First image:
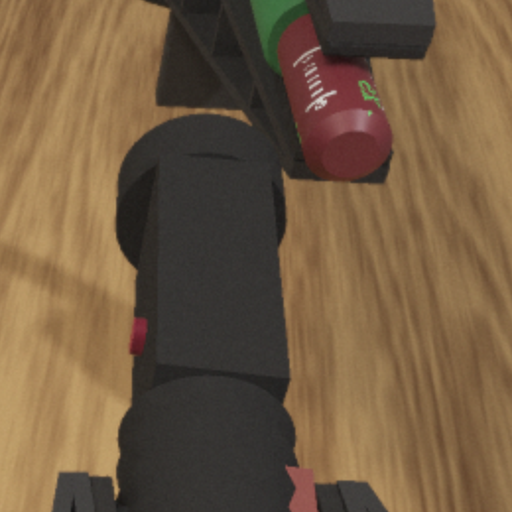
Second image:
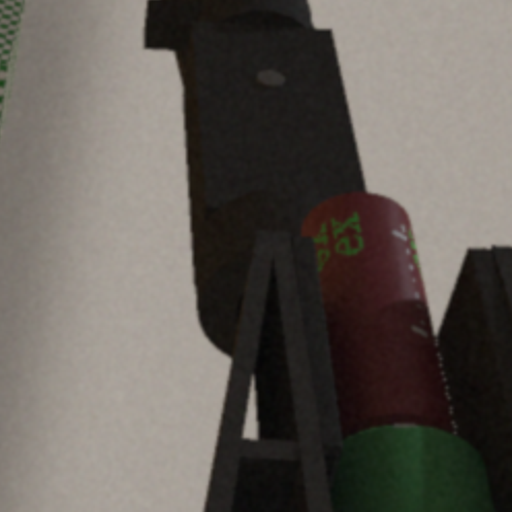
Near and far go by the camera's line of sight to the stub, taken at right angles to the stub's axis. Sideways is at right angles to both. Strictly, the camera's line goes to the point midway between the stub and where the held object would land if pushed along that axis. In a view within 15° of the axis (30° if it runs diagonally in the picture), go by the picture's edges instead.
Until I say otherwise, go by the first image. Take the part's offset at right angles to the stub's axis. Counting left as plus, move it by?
-17 mm
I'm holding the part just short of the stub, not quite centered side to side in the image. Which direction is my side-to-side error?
Leftward.
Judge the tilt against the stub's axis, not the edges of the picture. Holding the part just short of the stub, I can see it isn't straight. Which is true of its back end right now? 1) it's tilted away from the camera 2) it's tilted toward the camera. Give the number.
2
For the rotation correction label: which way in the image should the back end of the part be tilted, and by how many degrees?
Right, 4°
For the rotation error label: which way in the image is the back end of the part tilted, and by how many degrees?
Left, 4°
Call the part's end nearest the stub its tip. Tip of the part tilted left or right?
Right
